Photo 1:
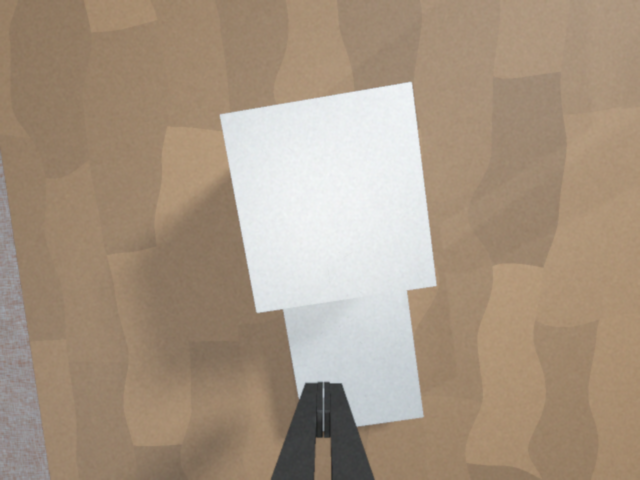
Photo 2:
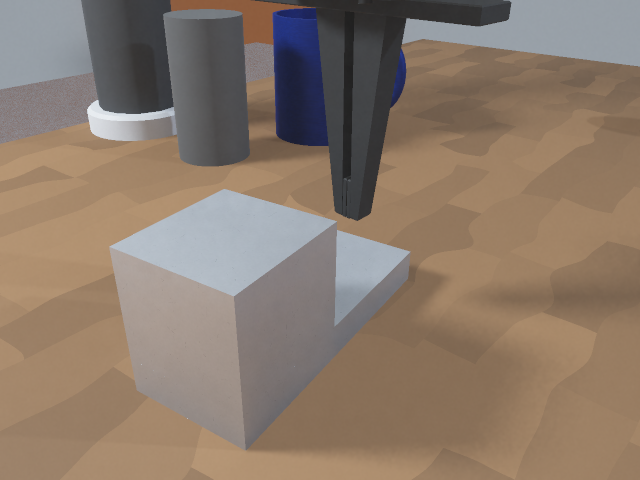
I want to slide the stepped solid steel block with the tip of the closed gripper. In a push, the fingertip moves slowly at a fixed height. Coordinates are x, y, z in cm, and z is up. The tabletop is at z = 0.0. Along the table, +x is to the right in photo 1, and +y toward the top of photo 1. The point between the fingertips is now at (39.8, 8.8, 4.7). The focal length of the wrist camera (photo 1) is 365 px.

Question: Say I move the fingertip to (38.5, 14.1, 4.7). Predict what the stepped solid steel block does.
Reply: It slides, and turns clockwise by about 15° (seen from above).
